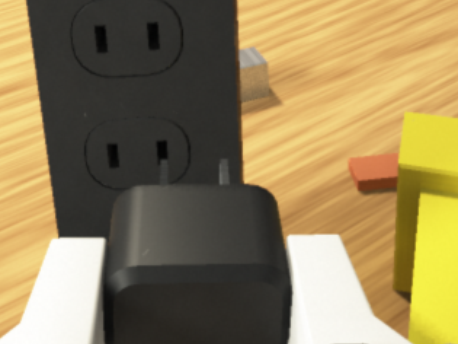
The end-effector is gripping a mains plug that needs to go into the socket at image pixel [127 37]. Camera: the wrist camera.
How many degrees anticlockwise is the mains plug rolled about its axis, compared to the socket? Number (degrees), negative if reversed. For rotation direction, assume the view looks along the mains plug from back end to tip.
-4

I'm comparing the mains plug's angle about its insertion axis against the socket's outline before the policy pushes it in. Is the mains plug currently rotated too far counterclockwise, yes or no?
No.

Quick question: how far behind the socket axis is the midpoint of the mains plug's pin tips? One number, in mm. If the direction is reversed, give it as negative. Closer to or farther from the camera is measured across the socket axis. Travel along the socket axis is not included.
16

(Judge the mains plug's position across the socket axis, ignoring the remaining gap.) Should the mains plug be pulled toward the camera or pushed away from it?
pulled

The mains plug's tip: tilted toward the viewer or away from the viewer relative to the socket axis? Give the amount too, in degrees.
0 deg

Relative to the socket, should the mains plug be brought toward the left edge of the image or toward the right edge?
It should be brought toward the left edge.

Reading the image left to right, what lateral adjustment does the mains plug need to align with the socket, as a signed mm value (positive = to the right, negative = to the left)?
-17 mm
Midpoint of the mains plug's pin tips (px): (193, 170)
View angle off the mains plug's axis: 37 deg
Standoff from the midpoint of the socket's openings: 29 mm
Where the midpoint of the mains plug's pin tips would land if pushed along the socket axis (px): (192, 97)
